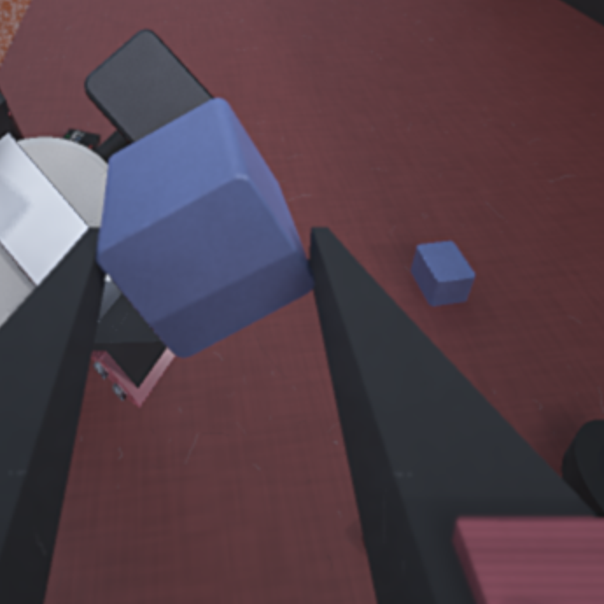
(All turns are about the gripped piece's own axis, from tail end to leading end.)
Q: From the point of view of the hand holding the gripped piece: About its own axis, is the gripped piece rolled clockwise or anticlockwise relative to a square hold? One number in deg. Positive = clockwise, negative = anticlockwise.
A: -29

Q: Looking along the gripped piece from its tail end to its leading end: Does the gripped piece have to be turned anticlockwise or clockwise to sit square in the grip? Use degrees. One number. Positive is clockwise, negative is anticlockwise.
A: +29
